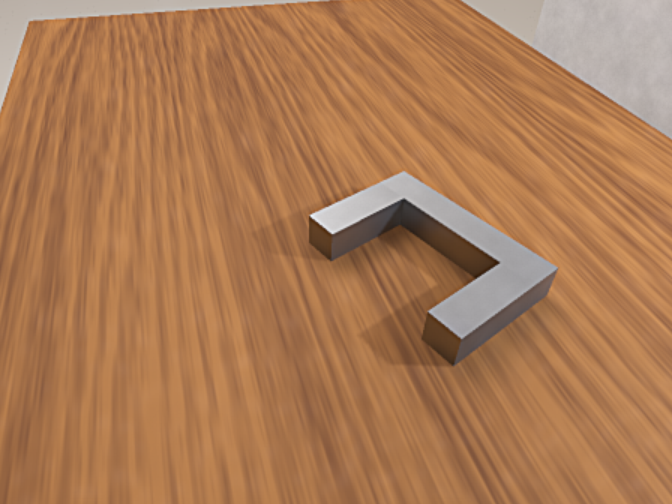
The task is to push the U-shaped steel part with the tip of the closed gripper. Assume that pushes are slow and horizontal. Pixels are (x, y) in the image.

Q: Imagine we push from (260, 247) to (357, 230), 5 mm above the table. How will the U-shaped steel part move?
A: It slides, and turns clockwise by about 15° (seen from above).

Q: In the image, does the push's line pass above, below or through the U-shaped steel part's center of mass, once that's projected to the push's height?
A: Above it

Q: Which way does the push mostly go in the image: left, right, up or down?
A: right
